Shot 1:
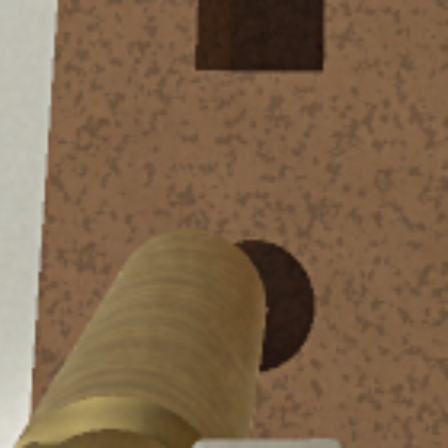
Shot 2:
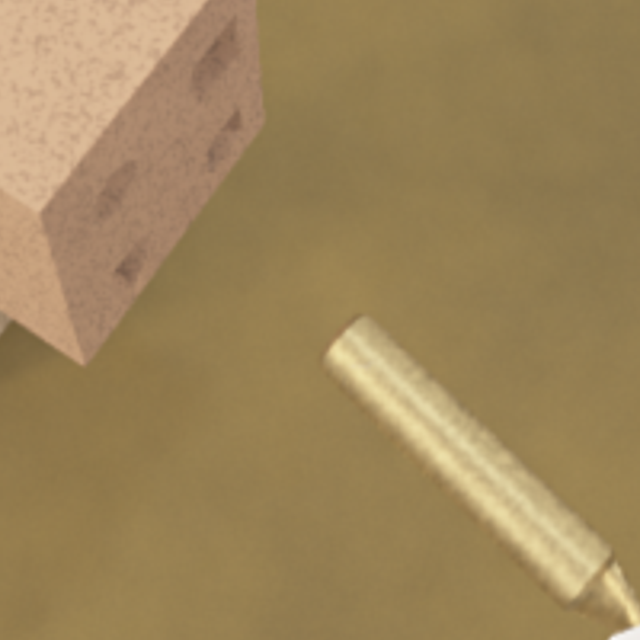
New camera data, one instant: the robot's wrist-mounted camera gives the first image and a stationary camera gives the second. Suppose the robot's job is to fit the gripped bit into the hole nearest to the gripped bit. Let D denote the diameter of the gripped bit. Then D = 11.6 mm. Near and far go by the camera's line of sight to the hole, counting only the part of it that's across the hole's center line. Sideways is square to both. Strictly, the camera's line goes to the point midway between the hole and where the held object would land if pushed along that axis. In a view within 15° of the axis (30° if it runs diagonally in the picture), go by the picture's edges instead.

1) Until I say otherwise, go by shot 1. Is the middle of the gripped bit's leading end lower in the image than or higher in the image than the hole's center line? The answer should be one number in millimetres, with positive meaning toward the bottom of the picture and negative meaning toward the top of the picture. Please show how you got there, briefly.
Leading end at [189, 306], hole at [252, 305]
Gap along the axis ≈ 44.1 mm
Pushed straight in, it lands at [252, 307]
Its miss has a component of 1.8 px toward the bottom of the picture
Scale that way ≈ 10.78 px/mm
Offset = 1.8 / 10.78 = 0.2 mm
=> 0.2
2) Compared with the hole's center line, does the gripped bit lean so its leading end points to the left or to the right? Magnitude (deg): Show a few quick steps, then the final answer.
Leading end at [189, 306]
30 mm back along its center line: [152, 411]
If it were straight, that would be at [117, 305]
The difference has a component of 36.8 px to the right
At about 17.07 px/mm, that's 36.8 / 17.07 = 2.2 mm
Its tail end leans asin(2.2 / 30) = 4° that way, so its leading end points to the left
=> 4 degrees left
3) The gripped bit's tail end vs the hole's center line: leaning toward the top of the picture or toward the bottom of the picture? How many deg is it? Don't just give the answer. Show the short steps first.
Leading end at [189, 306]
30 mm back along its center line: [152, 411]
If it were straight, that would be at [117, 305]
The difference has a component of 105.9 px toward the bottom of the picture
At about 18.47 px/mm, that's 105.9 / 18.47 = 5.7 mm
Its tail end leans asin(5.7 / 30) = 11° that way, so its leading end points toward the top of the picture
=> 11 degrees down
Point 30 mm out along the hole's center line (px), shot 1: [213, 304]
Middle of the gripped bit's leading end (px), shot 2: [339, 337]
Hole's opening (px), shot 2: [114, 194]
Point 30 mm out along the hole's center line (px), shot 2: [265, 289]
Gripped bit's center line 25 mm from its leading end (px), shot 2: [458, 453]
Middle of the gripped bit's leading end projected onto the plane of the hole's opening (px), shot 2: [113, 194]
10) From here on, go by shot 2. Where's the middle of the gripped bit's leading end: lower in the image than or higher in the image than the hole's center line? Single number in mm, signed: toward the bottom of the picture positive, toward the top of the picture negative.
0.2
